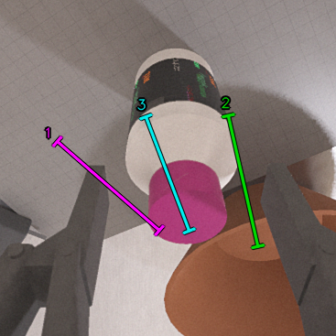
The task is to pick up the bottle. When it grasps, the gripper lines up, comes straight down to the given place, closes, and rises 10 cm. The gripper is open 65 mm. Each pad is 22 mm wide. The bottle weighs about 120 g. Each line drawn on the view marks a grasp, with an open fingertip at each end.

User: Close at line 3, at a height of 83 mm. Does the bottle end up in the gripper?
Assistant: Yes.
